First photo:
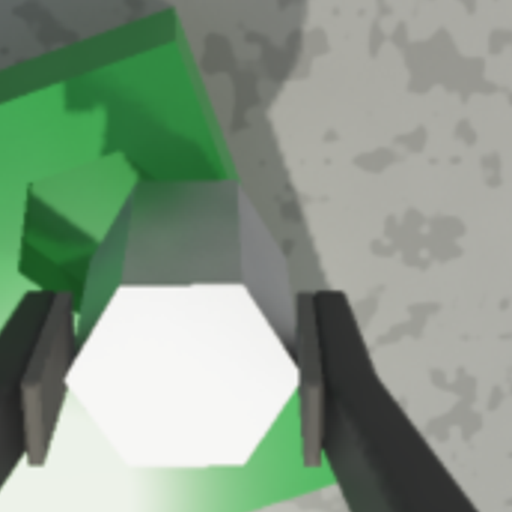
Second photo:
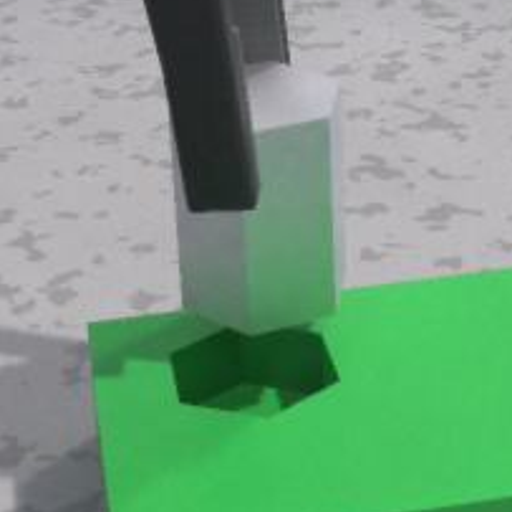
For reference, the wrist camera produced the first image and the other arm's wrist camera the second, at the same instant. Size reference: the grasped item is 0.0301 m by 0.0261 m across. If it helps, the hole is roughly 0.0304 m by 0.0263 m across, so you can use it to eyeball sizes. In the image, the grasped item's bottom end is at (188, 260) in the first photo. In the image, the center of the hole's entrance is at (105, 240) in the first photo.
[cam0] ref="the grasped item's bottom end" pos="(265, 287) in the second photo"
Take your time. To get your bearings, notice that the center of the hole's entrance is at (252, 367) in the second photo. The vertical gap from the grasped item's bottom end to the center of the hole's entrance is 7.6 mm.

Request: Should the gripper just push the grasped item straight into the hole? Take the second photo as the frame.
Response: Not yet. Roll the grasped item 19° counterclockwise, as seen from its back end. Move the grasped item 2.9 mm left and 12.6 mm closer to the camera. Then push it straight in.
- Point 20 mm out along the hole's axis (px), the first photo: (99, 296)
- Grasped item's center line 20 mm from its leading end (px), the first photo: (186, 321)
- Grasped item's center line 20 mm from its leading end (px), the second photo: (260, 182)
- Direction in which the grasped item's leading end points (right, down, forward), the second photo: [0.04, 0.94, 0.34]
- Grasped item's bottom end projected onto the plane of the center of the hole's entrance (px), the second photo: (267, 326)
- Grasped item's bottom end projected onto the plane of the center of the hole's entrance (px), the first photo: (187, 240)
